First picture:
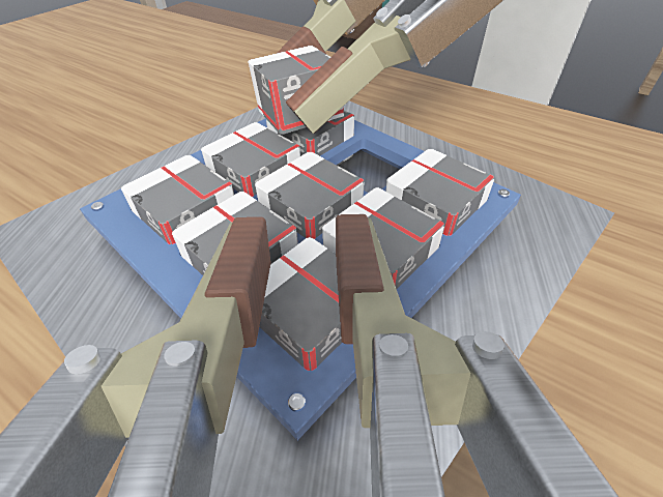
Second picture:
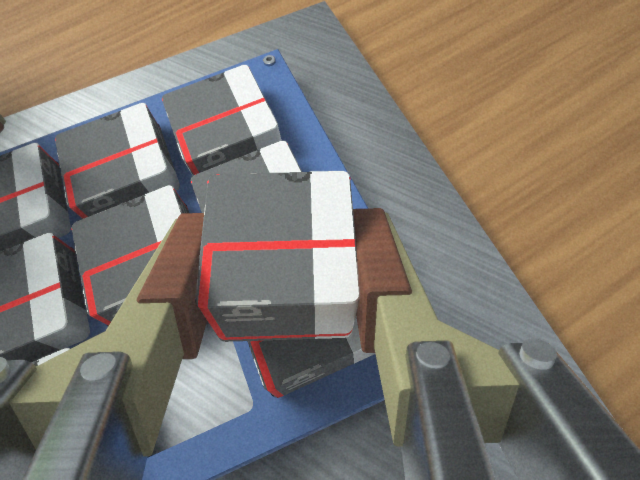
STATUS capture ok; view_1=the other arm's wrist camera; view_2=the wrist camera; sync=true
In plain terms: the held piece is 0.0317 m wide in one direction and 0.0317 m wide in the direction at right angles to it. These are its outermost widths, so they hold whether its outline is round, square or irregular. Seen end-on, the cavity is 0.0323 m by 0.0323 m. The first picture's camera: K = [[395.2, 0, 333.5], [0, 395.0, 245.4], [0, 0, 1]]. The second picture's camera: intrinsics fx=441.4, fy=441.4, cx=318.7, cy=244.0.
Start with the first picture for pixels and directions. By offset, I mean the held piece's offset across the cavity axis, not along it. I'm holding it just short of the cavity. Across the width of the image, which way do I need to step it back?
To the right.
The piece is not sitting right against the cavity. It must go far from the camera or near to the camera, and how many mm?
Near to the camera, by 19.4 mm.
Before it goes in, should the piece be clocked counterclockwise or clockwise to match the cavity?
counterclockwise
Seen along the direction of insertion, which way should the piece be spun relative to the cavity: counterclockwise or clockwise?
It should be spun counterclockwise.
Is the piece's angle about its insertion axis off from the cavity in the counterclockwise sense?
No.
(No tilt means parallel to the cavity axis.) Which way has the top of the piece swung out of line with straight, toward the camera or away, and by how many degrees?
Away from the camera, 4°
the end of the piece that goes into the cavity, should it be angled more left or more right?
left
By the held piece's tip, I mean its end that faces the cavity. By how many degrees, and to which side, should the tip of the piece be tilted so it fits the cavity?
4° to the left
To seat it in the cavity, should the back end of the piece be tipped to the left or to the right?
right
